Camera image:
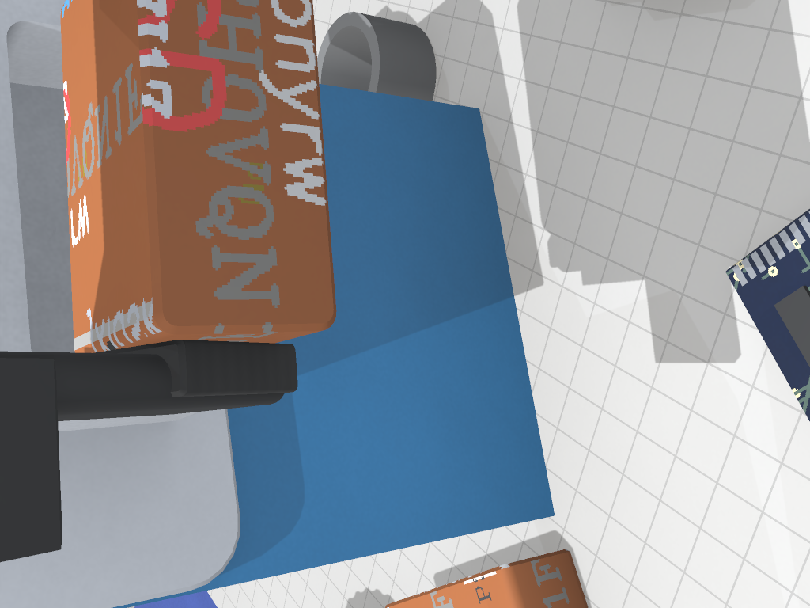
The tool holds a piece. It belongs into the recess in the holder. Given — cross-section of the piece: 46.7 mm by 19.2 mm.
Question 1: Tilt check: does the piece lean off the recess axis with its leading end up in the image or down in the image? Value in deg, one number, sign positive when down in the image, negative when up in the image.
-6.4

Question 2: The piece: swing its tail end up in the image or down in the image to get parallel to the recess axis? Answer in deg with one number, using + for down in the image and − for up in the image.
-6.4

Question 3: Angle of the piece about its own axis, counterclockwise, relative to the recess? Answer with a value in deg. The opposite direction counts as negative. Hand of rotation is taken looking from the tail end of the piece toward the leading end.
-1.0

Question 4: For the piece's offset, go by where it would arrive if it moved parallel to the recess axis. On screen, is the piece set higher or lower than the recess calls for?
lower

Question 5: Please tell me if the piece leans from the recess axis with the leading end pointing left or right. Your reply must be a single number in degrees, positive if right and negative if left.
2.3

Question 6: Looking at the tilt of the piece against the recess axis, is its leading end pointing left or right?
right
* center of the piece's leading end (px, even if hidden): [142, 184]
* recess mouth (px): [101, 193]
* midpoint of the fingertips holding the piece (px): [206, 168]
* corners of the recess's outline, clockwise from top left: [4, 16], [159, 42], [196, 365], [33, 374]
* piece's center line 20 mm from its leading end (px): [195, 138]
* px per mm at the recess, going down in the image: 6.7
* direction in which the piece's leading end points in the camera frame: [-0.54, 0.15, 0.83]
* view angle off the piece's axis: 22.8 degrees

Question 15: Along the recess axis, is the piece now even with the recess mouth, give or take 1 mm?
no
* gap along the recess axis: 9.2 mm
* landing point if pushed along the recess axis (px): [119, 207]
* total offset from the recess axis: 3.0 mm
